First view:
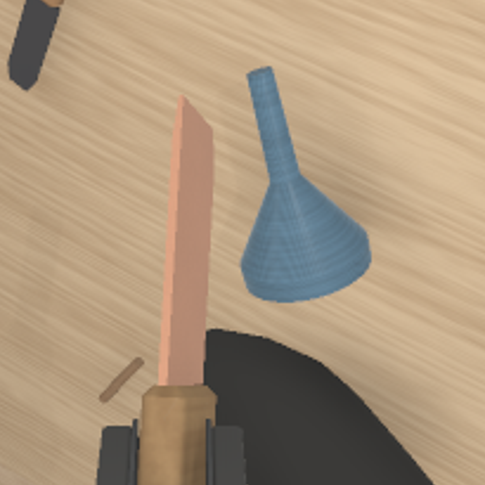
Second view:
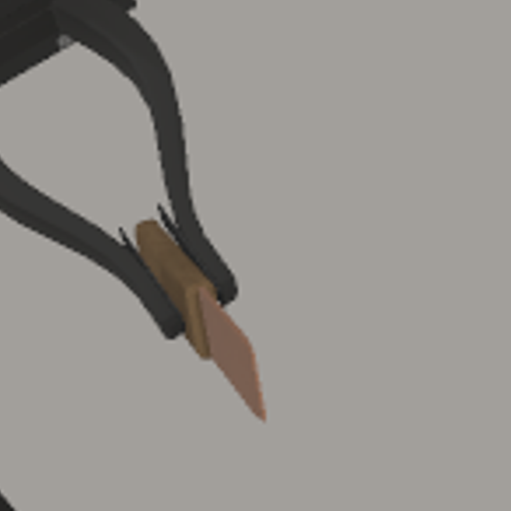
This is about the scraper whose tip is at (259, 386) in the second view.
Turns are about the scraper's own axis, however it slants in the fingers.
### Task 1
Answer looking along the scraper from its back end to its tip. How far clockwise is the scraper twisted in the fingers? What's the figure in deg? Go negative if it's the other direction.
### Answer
-18
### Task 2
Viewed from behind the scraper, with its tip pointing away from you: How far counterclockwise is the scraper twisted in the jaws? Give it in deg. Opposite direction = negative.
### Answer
+18
